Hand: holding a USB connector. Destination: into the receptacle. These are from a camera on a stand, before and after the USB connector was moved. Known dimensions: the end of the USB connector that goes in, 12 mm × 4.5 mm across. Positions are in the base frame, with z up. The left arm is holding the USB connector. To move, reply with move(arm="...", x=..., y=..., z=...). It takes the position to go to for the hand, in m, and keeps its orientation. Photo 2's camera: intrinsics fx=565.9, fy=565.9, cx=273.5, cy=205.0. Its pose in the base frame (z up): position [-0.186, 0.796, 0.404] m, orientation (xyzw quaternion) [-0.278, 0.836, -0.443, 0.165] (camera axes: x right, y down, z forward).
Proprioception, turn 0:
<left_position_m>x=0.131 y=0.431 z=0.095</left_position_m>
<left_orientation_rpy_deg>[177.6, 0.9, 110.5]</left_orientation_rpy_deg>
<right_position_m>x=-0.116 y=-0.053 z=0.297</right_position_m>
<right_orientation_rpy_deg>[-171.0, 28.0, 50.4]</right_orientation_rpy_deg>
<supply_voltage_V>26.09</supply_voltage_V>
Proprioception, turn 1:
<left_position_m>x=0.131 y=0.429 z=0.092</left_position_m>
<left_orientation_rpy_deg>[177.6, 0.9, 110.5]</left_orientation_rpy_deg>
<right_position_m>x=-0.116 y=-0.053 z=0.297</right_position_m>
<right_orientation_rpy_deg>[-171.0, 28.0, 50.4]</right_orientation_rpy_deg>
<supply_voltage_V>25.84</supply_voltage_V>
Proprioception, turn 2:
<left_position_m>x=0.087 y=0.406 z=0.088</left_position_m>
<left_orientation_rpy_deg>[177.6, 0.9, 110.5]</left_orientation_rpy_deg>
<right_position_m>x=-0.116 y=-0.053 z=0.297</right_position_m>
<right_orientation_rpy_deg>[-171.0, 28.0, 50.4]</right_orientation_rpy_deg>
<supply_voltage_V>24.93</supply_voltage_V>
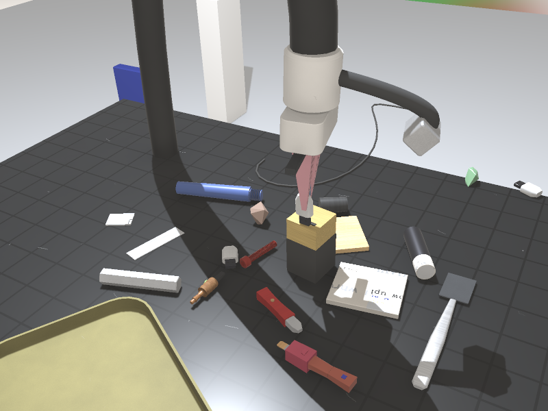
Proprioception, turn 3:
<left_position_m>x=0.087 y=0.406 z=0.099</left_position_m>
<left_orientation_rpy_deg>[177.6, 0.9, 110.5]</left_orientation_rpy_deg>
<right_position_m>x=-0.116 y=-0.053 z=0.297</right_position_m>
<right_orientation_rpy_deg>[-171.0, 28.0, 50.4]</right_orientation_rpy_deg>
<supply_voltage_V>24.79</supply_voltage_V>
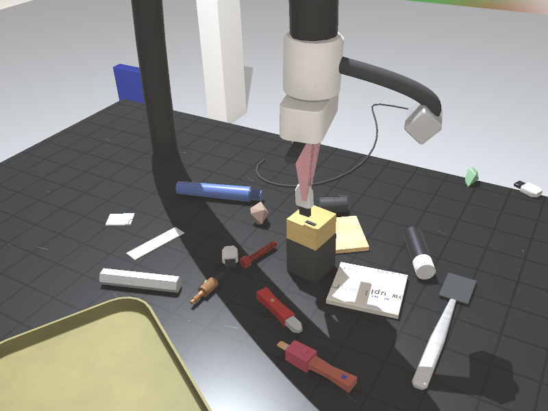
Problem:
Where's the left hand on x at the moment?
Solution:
0.087
